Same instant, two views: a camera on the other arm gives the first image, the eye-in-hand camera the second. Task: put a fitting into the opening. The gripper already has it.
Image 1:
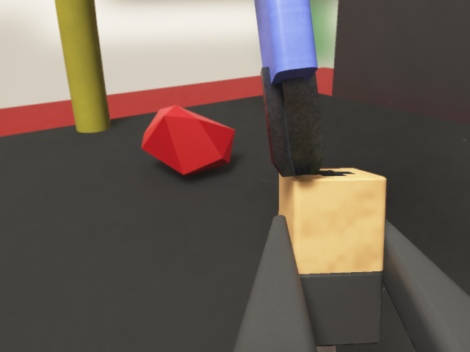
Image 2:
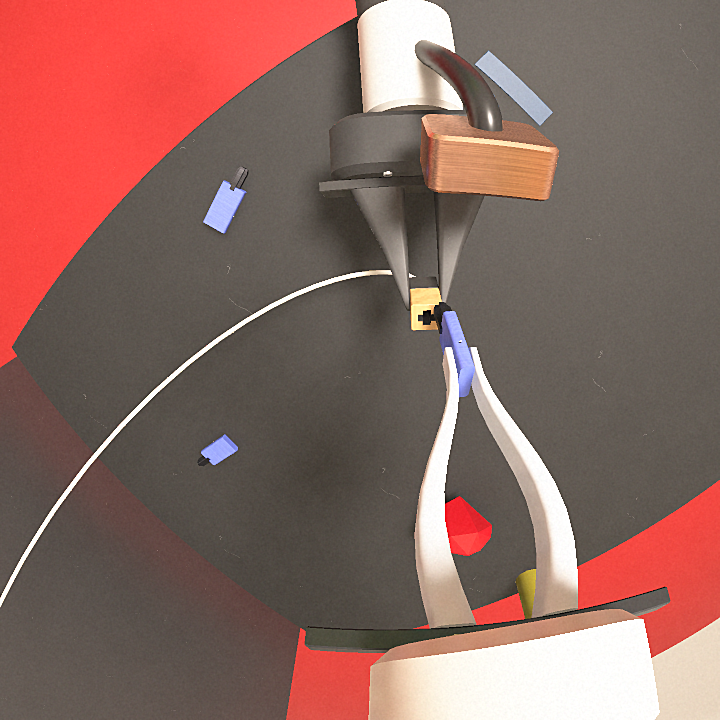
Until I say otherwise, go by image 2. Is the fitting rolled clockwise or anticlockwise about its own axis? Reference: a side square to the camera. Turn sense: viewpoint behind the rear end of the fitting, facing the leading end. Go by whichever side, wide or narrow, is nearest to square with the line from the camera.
clockwise
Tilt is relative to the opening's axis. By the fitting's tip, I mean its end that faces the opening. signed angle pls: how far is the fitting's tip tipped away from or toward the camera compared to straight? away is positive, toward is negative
-8.1°
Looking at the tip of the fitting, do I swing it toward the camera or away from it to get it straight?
Away
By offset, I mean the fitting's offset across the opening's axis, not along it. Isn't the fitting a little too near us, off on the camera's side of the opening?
Yes
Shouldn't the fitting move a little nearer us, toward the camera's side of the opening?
No
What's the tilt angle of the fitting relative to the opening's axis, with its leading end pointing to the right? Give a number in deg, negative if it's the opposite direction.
-4.7
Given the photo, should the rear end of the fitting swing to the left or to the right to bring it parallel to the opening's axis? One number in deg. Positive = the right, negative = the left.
-4.7
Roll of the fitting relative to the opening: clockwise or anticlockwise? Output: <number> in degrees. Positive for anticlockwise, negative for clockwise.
-2.7
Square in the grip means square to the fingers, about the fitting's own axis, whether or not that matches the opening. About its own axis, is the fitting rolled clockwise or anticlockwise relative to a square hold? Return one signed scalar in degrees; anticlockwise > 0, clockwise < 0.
-0.3
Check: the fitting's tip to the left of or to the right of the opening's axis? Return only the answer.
right
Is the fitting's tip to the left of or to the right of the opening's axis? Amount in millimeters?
right, 8.4 mm
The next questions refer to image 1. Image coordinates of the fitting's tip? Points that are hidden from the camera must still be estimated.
(299, 175)
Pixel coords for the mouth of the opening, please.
(327, 173)
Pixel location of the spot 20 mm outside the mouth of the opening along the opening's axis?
(329, 67)
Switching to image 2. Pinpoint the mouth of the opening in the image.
(426, 317)
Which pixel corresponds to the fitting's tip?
(440, 306)
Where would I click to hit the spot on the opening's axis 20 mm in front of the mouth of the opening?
(430, 340)
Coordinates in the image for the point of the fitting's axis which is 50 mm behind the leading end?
(463, 379)
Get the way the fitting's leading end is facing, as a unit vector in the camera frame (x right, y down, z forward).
[-0.06, -0.73, 0.68]
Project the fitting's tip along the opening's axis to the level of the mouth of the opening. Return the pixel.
(440, 305)
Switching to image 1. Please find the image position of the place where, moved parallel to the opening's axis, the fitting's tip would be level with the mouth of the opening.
(299, 178)
